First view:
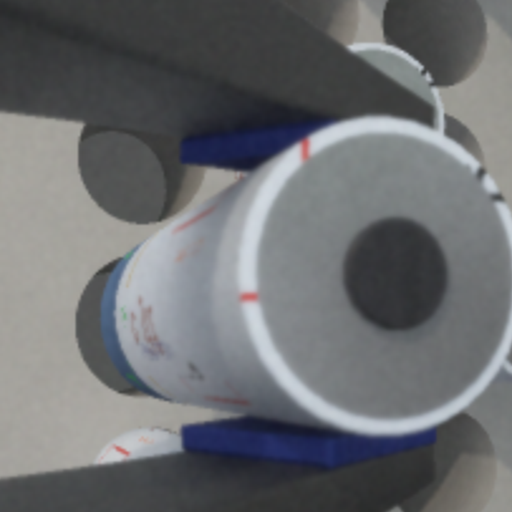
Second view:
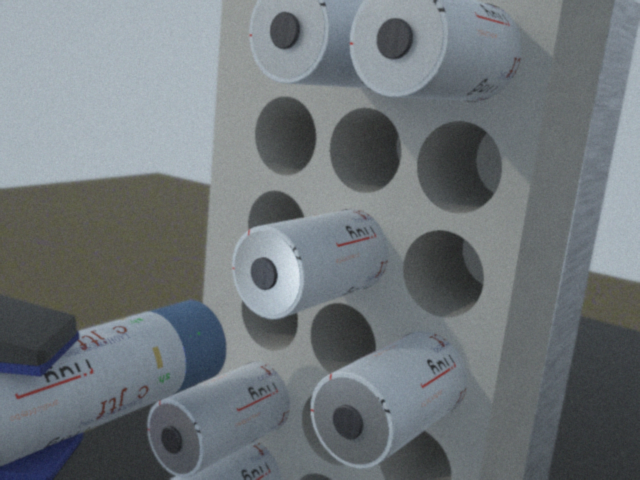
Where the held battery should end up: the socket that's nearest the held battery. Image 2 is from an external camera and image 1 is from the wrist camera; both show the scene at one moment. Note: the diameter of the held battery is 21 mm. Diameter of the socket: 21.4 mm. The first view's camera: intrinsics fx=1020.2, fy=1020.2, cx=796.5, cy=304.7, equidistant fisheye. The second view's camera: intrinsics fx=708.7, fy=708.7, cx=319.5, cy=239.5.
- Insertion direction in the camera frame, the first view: [-0.72, 0.05, 0.69]
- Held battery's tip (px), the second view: (197, 339)
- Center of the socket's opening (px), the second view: (269, 314)
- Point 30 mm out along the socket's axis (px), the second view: (193, 341)
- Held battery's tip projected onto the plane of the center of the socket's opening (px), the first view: (142, 325)
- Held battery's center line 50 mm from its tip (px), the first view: (297, 293)
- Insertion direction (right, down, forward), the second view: [0.59, -0.14, 0.80]
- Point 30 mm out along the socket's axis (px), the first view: (180, 317)
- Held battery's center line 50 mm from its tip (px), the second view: (18, 402)
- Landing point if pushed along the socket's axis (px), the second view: (269, 315)
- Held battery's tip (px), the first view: (178, 317)
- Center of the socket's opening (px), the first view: (141, 325)
